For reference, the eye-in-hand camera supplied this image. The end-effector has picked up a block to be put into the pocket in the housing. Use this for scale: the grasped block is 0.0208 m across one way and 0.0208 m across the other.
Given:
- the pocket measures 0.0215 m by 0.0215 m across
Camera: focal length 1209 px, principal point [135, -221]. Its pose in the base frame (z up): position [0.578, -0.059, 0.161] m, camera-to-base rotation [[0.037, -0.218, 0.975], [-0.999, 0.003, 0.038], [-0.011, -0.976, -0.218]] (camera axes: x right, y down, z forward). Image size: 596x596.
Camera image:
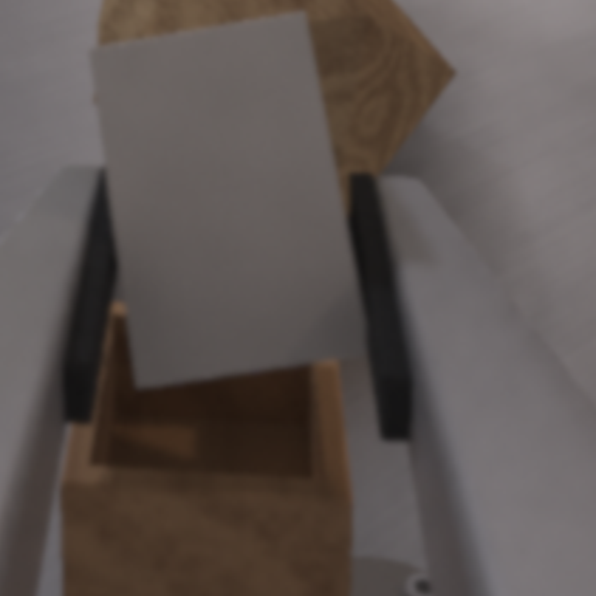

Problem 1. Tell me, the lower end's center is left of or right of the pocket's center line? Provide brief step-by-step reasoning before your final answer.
Lower end at [257, 350], pocket at [209, 388]
Gap along the axis ≈ 7.0 mm
Pushed straight in, it lands at [256, 413]
Its miss has a component of 47.6 px right
Scale that way ≈ 10.23 px/mm
Offset = 47.6 / 10.23 = 4.7 mm
=> Right
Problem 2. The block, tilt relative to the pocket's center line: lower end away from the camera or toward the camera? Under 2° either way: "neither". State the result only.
Toward
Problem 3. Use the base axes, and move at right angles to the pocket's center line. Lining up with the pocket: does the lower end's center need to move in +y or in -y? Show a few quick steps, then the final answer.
Move right ≈ -4.7 mm, along [-0.05, -1.00, 0.00]
Move away from the camera ≈ 3.0 mm, along [1.00, -0.05, 0.00]
y: -4.7 × -1.0 + 3.0 × -0.05 = 4.6 mm
=> +y
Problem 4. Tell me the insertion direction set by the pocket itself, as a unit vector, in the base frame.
[0.00, 0.00, -1.00]
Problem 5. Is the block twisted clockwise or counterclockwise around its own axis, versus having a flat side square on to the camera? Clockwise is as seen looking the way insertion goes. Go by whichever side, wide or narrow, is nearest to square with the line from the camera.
Clockwise
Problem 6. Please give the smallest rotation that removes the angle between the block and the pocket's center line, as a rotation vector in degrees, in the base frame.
[10, -29, 0]
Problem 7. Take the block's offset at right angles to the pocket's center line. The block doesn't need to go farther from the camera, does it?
Yes, it does.
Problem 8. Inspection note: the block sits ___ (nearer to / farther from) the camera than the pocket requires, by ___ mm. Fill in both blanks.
Nearer to, 3.0 mm
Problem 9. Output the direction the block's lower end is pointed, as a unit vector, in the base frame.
[-0.48, -0.16, -0.86]
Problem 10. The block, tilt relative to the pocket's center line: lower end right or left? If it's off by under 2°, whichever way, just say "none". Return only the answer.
Right
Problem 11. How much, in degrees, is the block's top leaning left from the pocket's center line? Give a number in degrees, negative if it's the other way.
11
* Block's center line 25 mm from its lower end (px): [212, 84]
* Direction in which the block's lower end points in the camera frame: [0.15, 0.94, -0.29]
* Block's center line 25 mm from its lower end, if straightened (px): [260, 110]
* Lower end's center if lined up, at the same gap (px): [209, 327]
